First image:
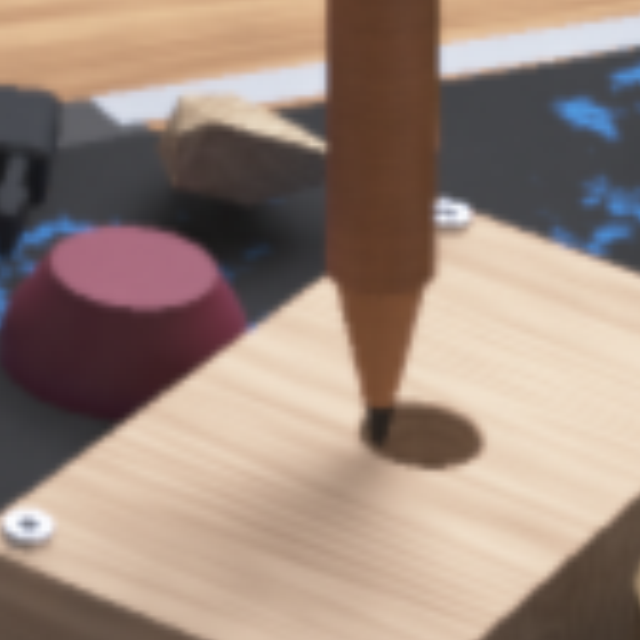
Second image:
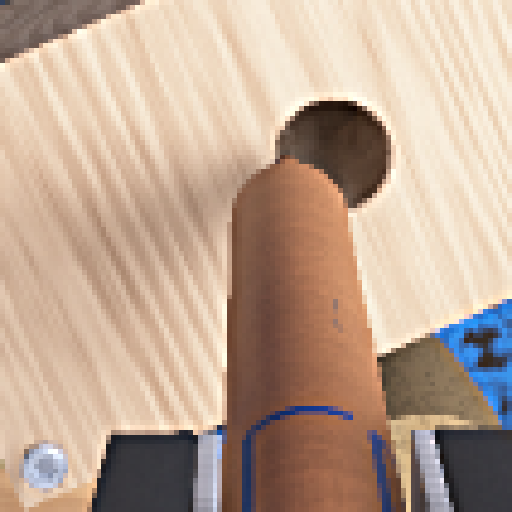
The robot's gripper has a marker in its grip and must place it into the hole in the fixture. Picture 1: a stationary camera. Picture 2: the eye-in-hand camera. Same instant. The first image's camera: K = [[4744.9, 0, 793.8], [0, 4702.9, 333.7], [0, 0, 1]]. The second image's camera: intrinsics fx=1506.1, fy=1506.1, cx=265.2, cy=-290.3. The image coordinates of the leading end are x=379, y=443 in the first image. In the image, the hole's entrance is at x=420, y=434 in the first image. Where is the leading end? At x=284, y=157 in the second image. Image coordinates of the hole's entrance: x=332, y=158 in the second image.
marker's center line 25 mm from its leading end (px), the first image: x=380, y=277
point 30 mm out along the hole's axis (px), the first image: x=448, y=242
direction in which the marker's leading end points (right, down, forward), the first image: [-0.05, 0.89, 0.46]
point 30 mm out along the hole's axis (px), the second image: x=359, y=257
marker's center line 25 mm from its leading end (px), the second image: x=289, y=218
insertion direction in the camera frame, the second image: [-0.07, -0.11, 0.99]
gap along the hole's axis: 0.0002 m
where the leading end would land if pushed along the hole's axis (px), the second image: x=284, y=157
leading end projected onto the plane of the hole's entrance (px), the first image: x=378, y=445
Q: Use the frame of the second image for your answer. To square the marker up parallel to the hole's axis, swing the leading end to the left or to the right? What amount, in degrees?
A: 2° left
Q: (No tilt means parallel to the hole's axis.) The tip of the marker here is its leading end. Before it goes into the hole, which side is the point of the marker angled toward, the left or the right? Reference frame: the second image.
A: It's angled toward the right.
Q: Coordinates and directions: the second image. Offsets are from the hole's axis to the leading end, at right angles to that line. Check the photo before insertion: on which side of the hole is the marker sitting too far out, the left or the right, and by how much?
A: The left, 6.6 mm
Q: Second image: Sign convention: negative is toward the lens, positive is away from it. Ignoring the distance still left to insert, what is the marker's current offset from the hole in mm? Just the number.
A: -1.9
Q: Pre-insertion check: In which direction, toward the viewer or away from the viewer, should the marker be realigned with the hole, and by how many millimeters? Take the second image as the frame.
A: Away from the viewer, 1.9 mm
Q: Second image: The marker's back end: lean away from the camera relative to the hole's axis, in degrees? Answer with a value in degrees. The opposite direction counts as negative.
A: -7
